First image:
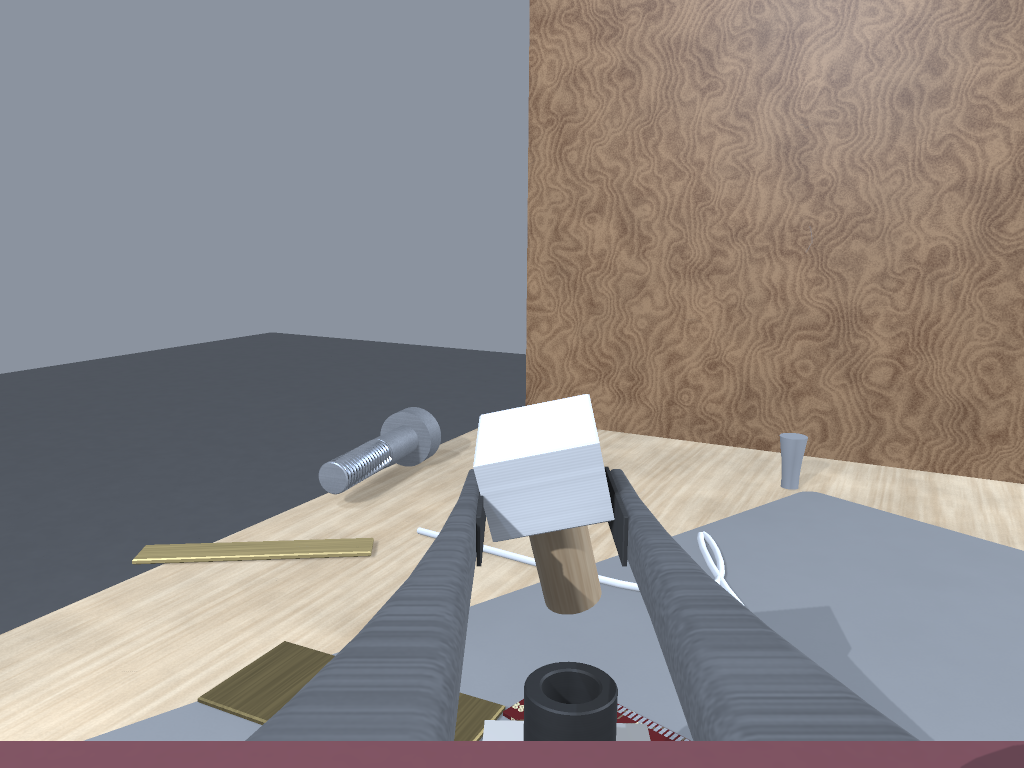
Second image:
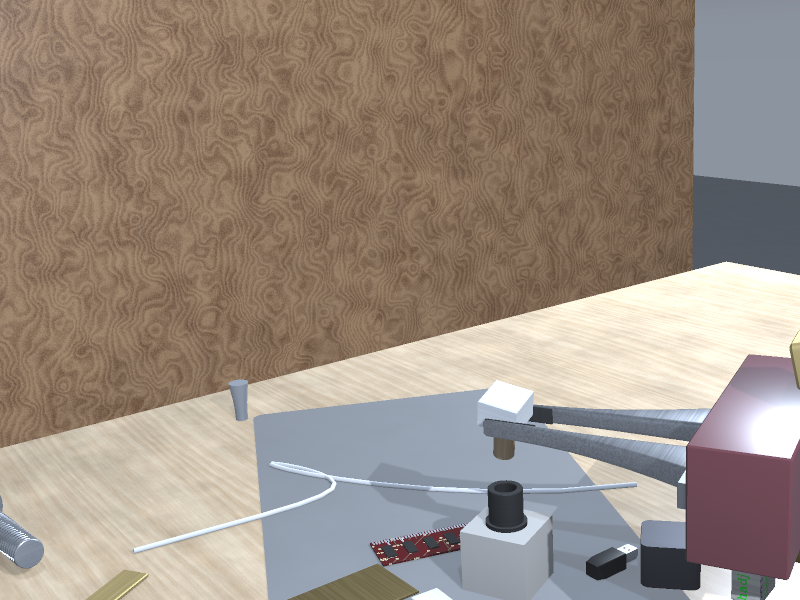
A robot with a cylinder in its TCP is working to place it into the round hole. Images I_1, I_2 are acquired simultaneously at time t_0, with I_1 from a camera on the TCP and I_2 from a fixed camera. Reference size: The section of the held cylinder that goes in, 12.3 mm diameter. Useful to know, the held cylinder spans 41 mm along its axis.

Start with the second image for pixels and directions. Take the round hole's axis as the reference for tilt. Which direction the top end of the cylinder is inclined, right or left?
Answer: It is inclined to the right.
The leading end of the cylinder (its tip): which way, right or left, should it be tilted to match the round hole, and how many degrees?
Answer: Right, 3°
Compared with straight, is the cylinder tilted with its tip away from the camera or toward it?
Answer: It's tilted with its tip away from the camera.
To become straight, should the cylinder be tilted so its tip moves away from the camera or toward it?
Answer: It should be tilted so its tip moves toward the camera.
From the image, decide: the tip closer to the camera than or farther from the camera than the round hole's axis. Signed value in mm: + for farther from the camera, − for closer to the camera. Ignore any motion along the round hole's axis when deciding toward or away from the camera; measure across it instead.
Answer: 0.0
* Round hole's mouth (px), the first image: x=570, y=685
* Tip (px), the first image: x=573, y=596
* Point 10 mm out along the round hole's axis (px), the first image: x=571, y=644
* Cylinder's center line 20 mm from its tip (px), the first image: x=555, y=516
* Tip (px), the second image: x=503, y=453
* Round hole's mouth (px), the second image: x=505, y=487
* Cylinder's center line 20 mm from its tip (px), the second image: x=504, y=425
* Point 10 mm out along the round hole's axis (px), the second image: x=504, y=471
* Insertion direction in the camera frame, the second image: [0.06, 0.96, 0.26]
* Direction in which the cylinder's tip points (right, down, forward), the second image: [0.02, 0.86, 0.51]
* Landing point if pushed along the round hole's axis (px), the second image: x=505, y=487
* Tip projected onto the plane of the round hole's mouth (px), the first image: x=570, y=685
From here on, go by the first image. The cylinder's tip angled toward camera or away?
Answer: away
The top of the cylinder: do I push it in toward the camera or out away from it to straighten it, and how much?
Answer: Out away from the camera, 11 degrees
